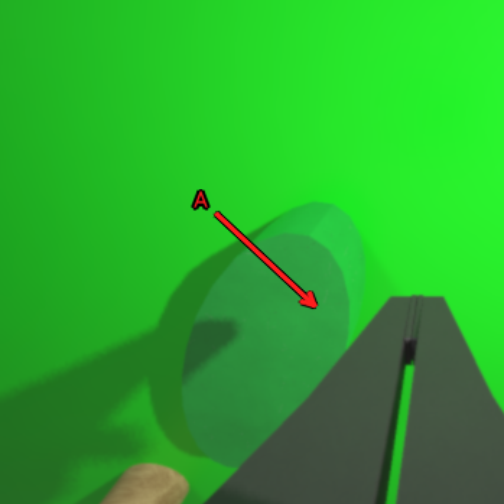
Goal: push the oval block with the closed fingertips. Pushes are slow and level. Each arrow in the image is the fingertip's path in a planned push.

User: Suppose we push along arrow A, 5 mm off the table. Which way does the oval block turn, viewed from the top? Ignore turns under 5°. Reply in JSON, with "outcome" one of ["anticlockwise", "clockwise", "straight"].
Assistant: {"outcome": "clockwise"}
